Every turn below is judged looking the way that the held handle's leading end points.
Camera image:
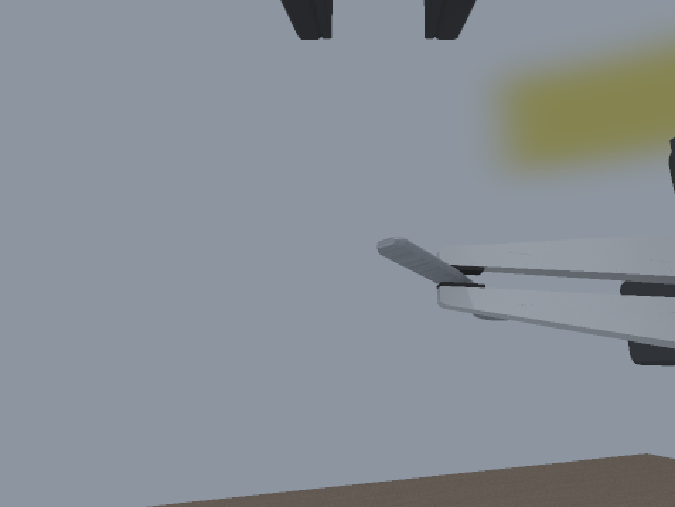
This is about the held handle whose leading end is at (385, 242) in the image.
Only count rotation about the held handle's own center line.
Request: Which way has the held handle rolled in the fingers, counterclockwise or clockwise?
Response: clockwise
